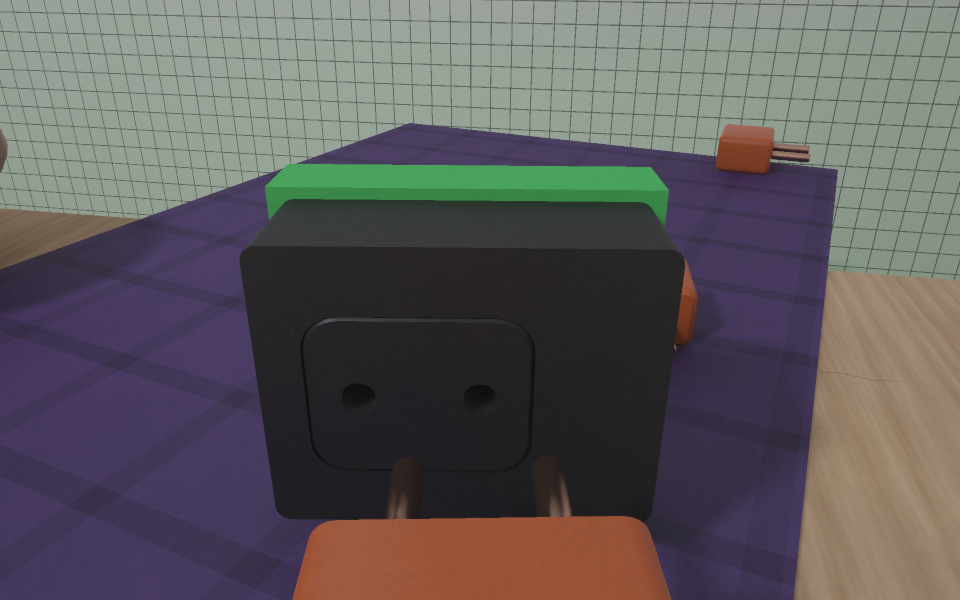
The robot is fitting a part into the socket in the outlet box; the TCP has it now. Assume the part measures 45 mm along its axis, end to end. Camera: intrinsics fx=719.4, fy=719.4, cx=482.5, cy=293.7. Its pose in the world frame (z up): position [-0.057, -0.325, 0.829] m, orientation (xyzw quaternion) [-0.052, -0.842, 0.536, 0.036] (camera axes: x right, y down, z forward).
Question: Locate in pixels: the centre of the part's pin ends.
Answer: (478, 466)
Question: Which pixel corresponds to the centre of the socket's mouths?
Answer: (419, 399)
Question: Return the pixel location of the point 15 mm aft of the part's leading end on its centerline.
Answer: (479, 547)
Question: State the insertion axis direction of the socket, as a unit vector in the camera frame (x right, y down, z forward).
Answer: [0.01, -0.42, 0.91]
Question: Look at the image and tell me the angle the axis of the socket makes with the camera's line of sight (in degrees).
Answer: 34
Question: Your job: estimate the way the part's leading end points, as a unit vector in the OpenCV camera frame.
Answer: [-0.02, -0.42, 0.91]
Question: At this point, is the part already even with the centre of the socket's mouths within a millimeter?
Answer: No
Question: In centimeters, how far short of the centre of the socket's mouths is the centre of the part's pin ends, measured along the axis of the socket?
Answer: 1.5 cm
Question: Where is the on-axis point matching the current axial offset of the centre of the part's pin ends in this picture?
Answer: (409, 459)
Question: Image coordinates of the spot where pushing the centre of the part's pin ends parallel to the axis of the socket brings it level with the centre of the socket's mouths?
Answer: (479, 405)
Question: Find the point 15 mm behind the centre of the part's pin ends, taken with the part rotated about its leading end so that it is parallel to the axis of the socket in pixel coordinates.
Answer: (476, 547)
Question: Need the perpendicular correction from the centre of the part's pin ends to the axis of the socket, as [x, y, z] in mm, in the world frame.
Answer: [9.3, -1.3, 1.1]
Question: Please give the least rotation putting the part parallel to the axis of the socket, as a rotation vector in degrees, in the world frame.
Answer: [0, 0, -2]
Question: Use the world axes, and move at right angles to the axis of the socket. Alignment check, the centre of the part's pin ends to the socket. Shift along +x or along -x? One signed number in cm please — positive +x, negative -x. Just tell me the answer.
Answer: 0.9
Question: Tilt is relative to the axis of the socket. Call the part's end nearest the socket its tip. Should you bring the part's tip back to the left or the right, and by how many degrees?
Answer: The right, 2°
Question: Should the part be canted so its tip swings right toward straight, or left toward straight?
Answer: Right
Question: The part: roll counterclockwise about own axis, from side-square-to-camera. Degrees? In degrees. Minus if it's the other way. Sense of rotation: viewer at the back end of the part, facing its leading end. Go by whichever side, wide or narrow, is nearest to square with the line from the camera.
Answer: -1
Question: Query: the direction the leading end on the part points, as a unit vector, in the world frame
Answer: [-0.11, -0.99, 0.00]
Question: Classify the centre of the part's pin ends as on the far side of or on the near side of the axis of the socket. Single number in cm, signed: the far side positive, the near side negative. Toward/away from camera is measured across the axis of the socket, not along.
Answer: 0.0
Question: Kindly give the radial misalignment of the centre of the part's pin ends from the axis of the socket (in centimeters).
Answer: 0.9
